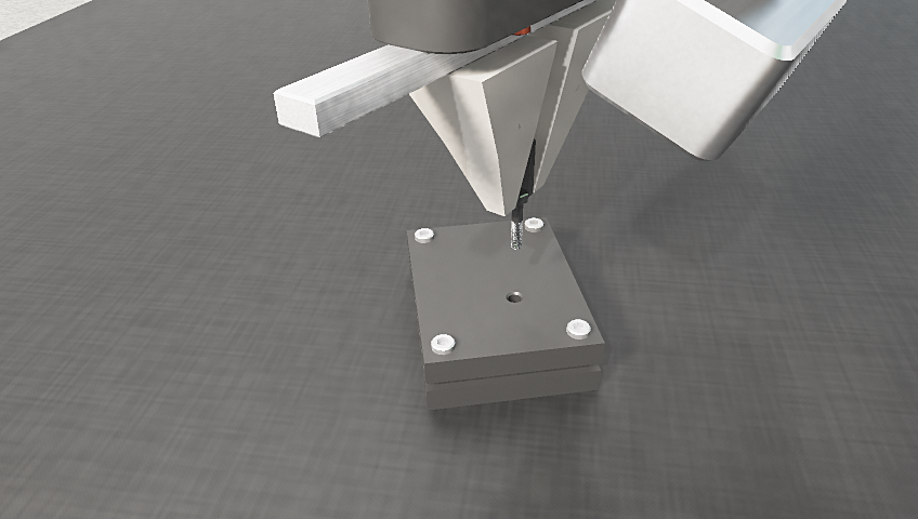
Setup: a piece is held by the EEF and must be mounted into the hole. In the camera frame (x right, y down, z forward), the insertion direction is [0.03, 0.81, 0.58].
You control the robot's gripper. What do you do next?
It's lined up and straight, so slide it straight in.
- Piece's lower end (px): (516, 246)
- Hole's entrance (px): (514, 297)
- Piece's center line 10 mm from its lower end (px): (517, 215)
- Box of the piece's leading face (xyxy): [510, 243, 521, 249]
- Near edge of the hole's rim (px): (514, 301)
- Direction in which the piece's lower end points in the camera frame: [0.02, 0.81, 0.58]
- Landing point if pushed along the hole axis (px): (514, 297)
